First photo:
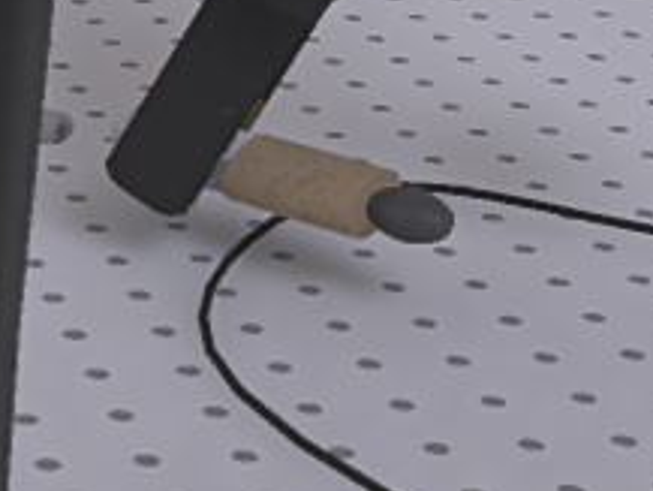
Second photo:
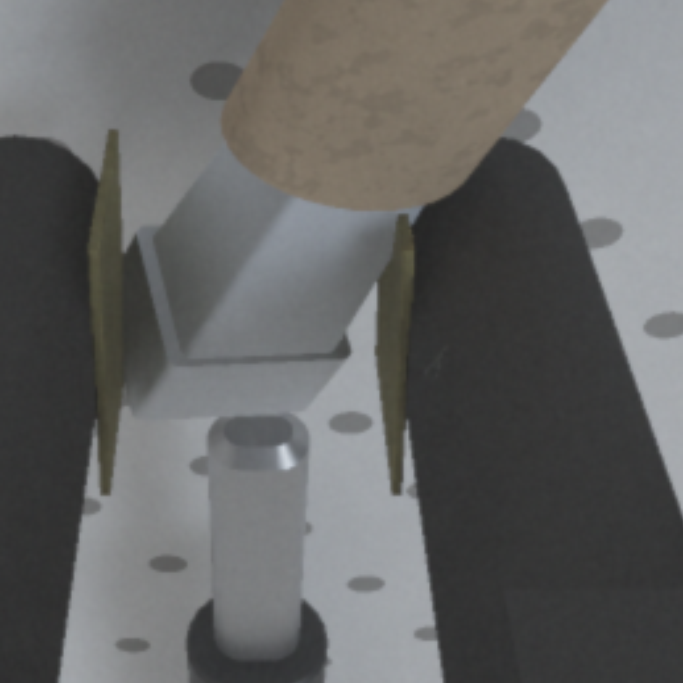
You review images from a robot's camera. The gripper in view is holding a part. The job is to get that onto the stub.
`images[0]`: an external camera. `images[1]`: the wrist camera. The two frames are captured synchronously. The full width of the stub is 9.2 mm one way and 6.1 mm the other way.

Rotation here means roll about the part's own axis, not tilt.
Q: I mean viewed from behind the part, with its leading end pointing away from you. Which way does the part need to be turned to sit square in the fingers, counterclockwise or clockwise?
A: Clockwise

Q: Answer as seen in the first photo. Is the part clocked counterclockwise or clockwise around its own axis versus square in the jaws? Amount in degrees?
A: Counterclockwise, 15 degrees

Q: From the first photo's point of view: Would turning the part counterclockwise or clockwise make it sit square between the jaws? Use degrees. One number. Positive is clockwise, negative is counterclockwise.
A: +15

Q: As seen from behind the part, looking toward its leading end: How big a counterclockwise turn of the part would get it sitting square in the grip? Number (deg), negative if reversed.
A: -15
